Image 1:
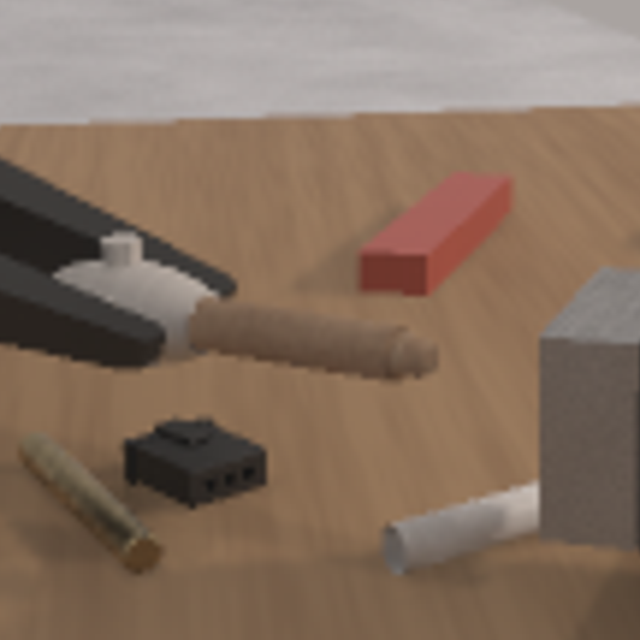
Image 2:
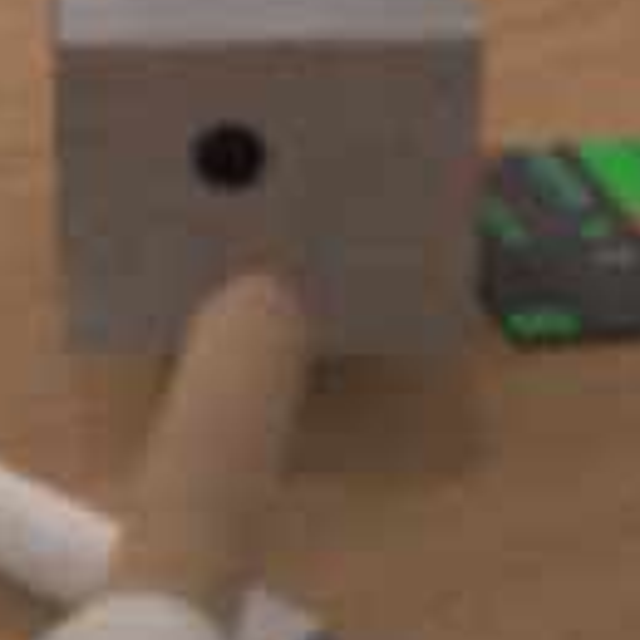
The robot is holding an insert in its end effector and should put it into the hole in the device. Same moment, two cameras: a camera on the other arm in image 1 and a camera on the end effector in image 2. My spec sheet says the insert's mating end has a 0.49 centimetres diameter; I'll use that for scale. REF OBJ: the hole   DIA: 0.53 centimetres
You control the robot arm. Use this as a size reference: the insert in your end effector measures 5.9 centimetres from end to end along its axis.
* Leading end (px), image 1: (431, 359)
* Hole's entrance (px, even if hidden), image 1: (577, 363)
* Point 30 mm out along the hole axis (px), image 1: (339, 342)
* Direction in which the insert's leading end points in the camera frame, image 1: [0.91, 0.11, -0.41]
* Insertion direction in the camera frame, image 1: [0.98, 0.07, -0.20]
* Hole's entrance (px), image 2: (229, 157)
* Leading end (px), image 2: (262, 300)
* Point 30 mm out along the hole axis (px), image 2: (263, 398)
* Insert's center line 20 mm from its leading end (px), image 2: (204, 493)
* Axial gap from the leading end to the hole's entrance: 17.9 mm
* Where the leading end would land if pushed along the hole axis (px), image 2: (242, 168)
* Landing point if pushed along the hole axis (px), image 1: (575, 372)

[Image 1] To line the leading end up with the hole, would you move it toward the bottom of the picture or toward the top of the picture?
Up

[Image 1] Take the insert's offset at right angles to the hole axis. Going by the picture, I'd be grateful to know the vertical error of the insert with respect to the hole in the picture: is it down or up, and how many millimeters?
Down, 1.1 mm

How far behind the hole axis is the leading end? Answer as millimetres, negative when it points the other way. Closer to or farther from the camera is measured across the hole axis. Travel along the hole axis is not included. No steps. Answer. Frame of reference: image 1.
-0.5

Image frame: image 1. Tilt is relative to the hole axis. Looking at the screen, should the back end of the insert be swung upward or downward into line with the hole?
downward

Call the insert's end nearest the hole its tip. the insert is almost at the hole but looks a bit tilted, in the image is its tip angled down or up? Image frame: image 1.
its tip is angled down.

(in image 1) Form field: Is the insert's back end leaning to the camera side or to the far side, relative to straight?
The back end leans 13° to the far side.

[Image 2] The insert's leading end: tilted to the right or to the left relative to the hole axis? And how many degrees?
13° right

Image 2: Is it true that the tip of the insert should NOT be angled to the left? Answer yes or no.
no

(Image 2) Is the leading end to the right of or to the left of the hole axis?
Right
